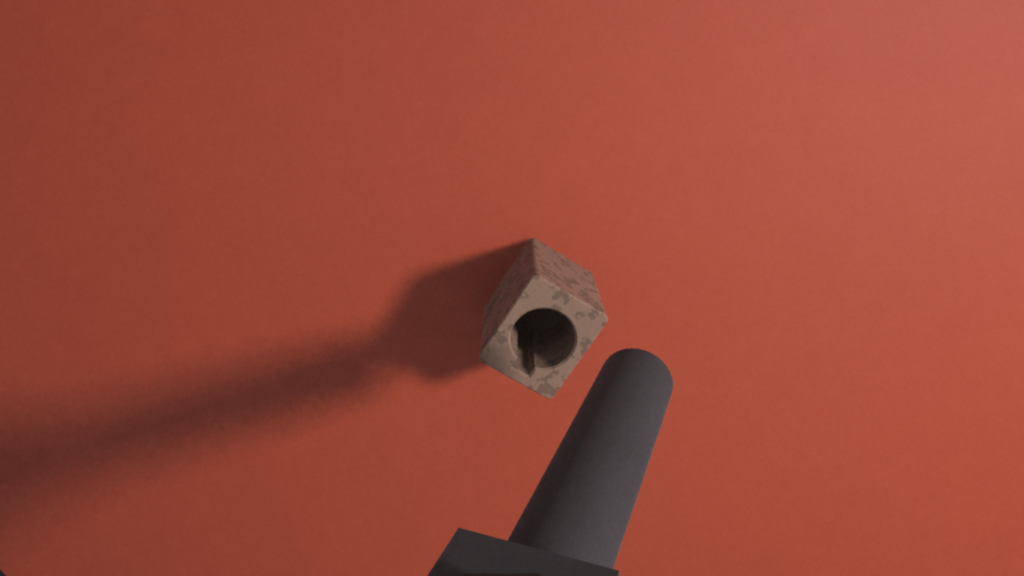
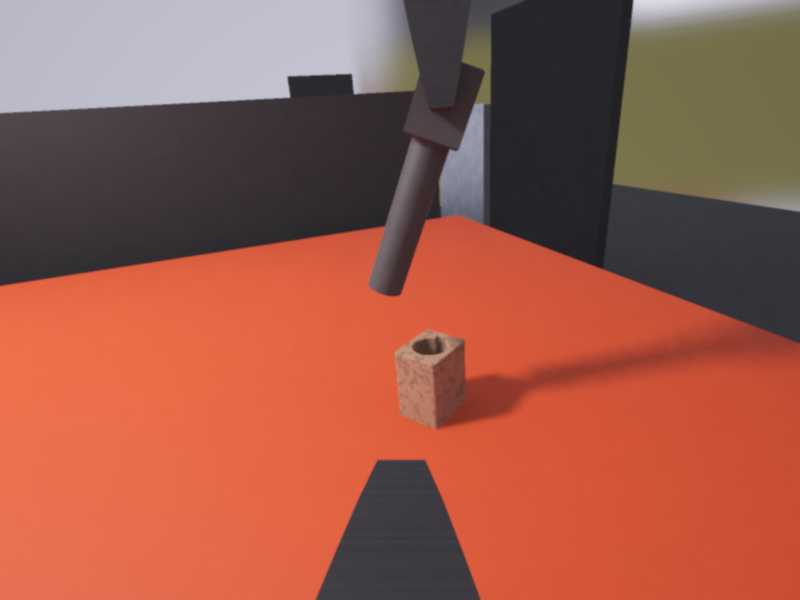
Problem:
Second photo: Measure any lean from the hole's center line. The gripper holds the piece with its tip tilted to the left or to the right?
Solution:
The tip is tilted to the left.
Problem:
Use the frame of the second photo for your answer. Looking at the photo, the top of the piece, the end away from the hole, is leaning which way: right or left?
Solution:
right
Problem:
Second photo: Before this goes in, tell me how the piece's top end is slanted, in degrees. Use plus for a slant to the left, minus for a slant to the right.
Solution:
-21°
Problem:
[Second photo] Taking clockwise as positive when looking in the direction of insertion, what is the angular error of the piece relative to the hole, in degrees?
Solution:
-32°
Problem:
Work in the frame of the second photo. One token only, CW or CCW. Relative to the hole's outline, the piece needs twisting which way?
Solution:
CW
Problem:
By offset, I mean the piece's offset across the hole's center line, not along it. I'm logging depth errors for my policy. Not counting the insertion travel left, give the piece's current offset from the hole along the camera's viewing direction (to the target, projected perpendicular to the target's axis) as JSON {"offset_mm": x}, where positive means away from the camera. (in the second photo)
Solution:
{"offset_mm": -2.1}
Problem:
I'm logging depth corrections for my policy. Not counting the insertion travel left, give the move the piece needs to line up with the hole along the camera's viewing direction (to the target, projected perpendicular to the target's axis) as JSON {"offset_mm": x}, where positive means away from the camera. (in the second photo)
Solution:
{"offset_mm": 2.1}
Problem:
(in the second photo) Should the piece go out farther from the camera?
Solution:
Yes
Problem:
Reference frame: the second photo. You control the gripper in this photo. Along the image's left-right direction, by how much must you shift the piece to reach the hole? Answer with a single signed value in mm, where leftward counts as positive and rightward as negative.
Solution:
-20.7 mm
